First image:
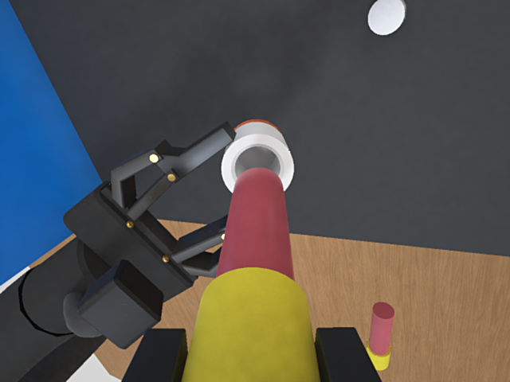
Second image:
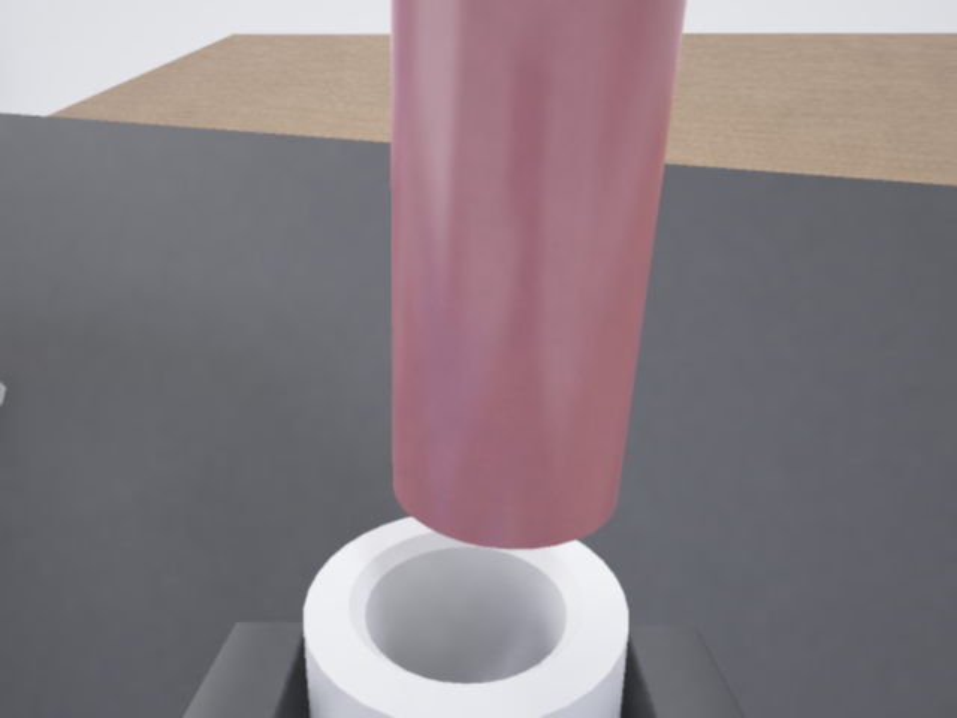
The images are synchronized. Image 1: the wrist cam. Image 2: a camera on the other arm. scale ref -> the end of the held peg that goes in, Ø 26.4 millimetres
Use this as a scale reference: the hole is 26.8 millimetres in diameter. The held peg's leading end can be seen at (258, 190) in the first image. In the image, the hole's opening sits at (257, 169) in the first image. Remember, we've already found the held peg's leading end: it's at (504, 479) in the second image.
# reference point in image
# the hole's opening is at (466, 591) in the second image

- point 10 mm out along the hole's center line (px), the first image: (258, 175)
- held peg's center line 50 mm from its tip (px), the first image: (256, 248)
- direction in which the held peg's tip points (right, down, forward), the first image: [0.04, -0.45, 0.89]
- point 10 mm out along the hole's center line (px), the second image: (467, 524)
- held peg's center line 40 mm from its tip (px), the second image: (528, 118)
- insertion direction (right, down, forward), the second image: [-0.01, 0.97, 0.26]
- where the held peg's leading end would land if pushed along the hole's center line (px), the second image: (500, 607)
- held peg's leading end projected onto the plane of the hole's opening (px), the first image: (257, 178)
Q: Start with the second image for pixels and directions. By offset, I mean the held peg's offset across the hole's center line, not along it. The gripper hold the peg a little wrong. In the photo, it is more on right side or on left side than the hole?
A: Right side
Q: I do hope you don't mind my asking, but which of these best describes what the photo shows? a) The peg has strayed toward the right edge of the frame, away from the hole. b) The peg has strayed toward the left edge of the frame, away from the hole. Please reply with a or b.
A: a
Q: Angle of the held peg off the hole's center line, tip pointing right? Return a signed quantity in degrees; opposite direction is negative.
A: -2
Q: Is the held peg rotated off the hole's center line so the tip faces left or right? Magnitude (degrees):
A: left, 2°
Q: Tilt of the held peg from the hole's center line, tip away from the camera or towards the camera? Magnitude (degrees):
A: away, 4°
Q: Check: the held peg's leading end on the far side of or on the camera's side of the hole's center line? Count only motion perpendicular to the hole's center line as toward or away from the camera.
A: camera's side
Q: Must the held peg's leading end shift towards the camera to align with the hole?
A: no
